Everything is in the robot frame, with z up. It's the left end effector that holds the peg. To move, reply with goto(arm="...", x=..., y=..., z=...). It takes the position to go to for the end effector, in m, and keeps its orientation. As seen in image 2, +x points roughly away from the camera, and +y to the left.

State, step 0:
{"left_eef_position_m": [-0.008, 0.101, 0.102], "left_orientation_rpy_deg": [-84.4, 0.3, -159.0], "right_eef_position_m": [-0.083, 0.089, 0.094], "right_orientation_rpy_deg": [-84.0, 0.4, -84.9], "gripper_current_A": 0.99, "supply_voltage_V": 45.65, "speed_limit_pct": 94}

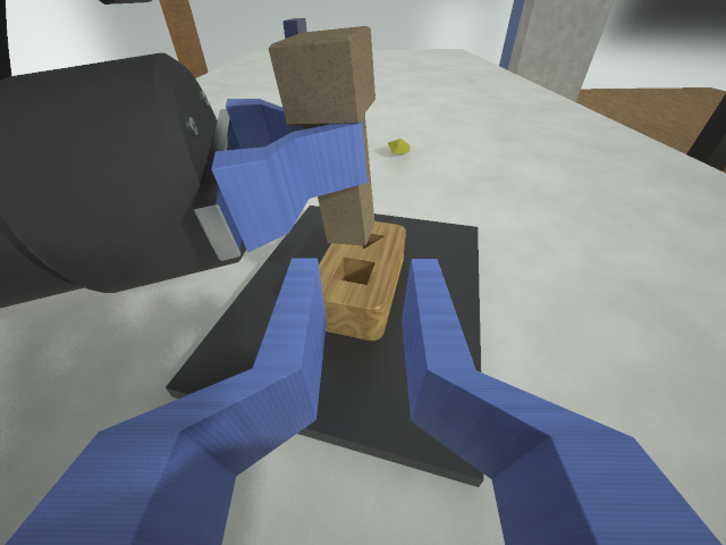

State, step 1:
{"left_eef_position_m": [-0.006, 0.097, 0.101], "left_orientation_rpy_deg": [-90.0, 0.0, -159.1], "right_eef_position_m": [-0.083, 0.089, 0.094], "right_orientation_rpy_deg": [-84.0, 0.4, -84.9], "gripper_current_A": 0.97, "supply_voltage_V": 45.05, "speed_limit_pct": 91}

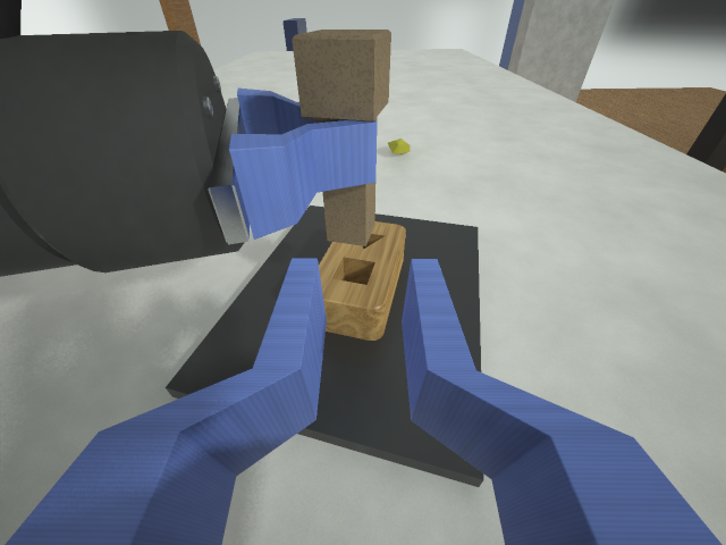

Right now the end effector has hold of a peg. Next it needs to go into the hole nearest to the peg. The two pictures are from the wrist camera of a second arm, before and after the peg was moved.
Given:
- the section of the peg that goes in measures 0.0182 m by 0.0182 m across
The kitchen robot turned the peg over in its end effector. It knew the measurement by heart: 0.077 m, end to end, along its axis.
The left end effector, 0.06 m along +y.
goto(arm="left", x=-0.006, y=0.157, z=0.101)
